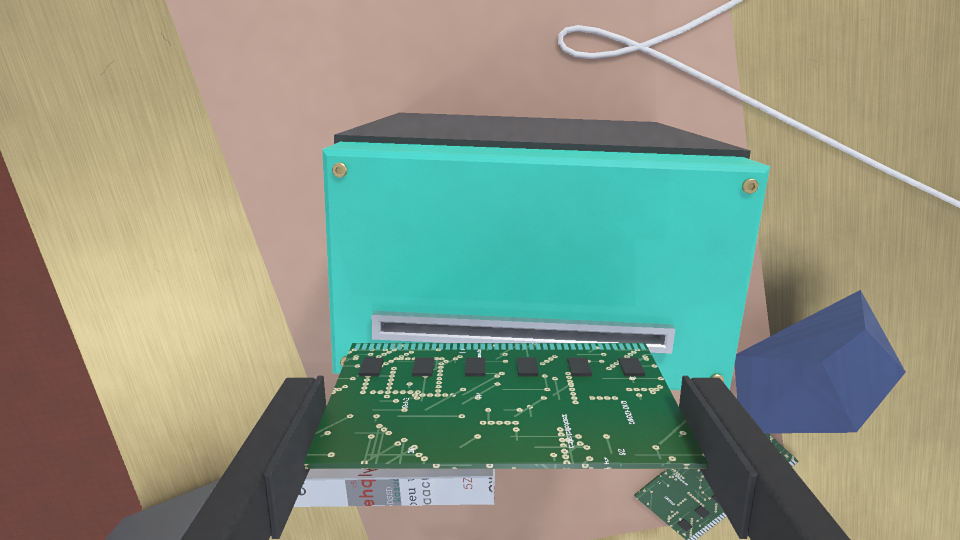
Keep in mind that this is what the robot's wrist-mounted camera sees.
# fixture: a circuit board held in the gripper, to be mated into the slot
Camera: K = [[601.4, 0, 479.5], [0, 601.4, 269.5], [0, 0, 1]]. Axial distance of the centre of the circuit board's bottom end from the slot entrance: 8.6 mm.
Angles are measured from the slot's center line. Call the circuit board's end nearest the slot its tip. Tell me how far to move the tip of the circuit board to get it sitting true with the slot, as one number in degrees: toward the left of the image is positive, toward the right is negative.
-2°

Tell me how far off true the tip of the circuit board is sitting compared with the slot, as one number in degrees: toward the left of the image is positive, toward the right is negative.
2°

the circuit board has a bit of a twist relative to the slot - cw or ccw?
ccw

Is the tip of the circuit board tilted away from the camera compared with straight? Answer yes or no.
no

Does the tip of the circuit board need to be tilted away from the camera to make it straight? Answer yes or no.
yes

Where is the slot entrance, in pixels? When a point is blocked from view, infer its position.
(521, 334)

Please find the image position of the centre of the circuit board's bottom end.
(498, 345)

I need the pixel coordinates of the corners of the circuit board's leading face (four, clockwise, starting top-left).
(359, 342), (638, 342), (637, 347), (359, 347)

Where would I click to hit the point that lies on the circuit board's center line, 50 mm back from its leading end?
(505, 459)

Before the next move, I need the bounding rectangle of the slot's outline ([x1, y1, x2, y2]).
[381, 322, 664, 345]

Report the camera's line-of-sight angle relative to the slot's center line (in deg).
24°

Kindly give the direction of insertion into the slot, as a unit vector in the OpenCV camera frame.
[0.04, -0.31, 0.95]

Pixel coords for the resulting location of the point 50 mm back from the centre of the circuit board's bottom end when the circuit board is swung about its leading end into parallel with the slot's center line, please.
(496, 445)

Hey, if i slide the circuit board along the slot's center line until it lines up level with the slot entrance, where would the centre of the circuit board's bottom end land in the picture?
(499, 333)
